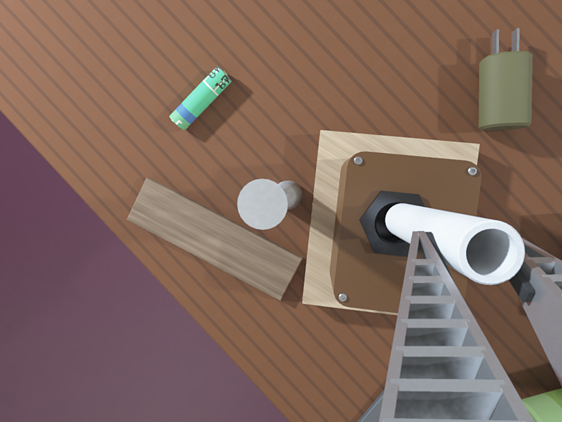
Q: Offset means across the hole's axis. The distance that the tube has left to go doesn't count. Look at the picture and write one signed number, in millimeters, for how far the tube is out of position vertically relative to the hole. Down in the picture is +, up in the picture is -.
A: -2.3 mm
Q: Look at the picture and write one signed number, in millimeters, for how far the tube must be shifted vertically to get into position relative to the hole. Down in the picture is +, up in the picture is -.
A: +2.3 mm
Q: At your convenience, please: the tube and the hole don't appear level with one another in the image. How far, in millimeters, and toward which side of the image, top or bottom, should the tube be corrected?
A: Toward the bottom, 2.3 mm
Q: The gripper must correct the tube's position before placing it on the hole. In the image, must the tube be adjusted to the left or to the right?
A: To the left
